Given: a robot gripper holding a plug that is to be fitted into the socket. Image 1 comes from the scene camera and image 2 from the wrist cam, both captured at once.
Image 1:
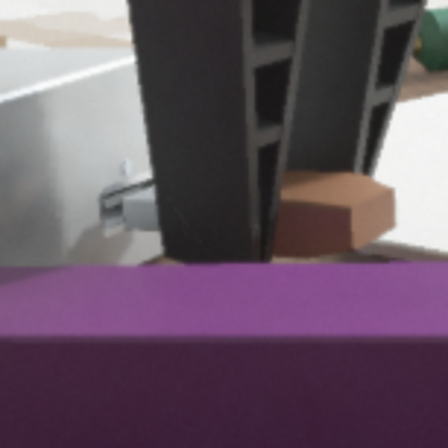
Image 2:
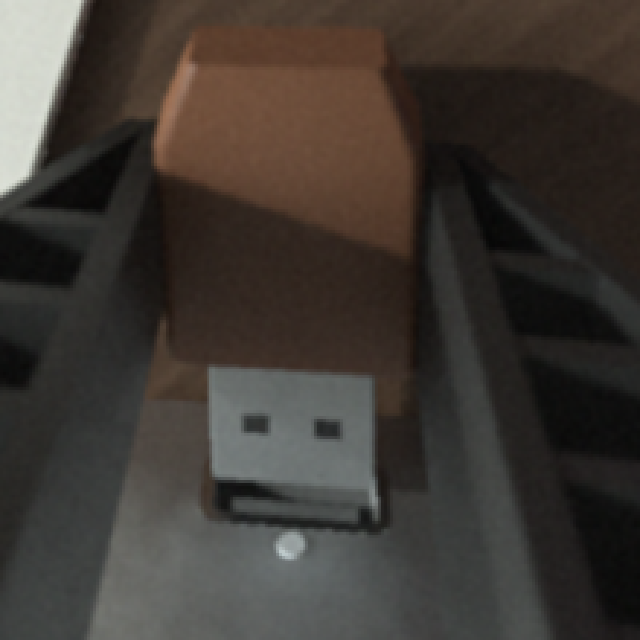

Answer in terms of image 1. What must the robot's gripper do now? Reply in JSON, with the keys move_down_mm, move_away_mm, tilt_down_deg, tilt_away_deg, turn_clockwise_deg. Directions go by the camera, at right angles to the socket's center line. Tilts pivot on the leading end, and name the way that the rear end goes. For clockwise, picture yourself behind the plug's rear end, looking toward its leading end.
{"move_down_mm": -0.1, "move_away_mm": 0.0, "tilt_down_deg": 0, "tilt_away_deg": 0, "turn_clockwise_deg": 0}
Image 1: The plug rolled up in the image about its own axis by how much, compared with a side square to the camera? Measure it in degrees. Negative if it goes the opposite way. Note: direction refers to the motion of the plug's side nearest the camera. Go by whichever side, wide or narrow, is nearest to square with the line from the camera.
-15
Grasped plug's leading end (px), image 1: (145, 204)
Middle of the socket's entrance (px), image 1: (129, 203)
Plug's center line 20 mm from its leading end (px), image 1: (268, 211)
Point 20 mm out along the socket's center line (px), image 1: (250, 210)
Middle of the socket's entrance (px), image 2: (294, 492)
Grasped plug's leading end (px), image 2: (293, 463)
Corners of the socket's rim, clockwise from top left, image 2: (217, 462), (375, 475), (376, 524), (211, 510)
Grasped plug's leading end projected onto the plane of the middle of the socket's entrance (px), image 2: (294, 491)
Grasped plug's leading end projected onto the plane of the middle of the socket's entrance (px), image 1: (129, 203)
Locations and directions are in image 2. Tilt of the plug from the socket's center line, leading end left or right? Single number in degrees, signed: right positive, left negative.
0
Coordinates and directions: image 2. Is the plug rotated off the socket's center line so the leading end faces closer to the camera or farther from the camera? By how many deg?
0°
